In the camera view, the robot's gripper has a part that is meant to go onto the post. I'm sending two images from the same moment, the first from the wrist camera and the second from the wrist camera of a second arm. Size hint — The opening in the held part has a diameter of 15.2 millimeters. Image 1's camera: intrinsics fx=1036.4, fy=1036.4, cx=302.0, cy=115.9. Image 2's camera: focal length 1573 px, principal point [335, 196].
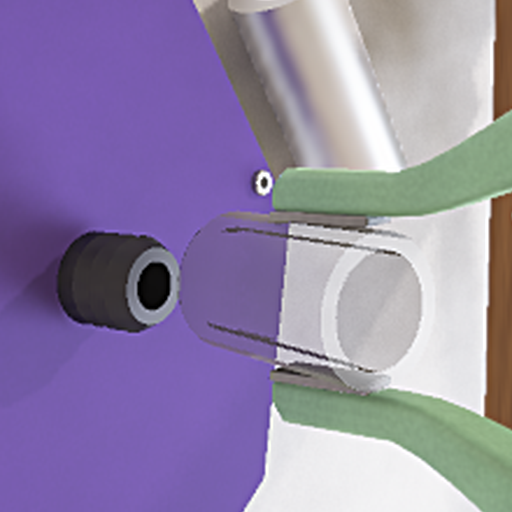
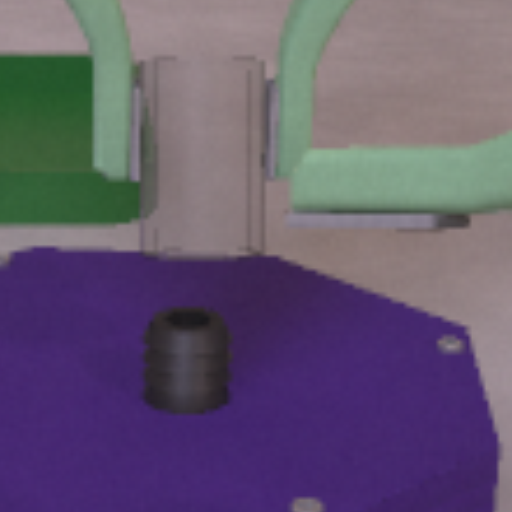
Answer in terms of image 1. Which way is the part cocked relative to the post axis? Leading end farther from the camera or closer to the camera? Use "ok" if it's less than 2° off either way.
Farther

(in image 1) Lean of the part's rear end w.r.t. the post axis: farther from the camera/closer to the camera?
Closer

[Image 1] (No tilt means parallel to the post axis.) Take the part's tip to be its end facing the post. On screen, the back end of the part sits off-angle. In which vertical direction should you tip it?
Up

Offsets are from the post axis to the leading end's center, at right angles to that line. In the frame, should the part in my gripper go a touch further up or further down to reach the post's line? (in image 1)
down

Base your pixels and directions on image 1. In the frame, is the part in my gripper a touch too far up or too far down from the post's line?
up

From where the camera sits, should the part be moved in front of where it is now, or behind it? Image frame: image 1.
in front
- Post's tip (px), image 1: [154, 285]
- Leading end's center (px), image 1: [233, 279]
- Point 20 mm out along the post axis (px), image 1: [258, 299]
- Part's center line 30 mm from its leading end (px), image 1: [377, 310]
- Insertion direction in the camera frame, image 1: [-0.81, 0.00, 0.59]
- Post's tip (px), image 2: [188, 319]
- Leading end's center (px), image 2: [203, 253]
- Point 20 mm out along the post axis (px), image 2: [191, 201]
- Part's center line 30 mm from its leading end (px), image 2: [201, 63]
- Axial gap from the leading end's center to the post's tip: 12 mm
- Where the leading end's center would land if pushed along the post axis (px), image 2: [201, 327]
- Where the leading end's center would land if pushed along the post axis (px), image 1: [171, 271]

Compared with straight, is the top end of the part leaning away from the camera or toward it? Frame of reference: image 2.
Away
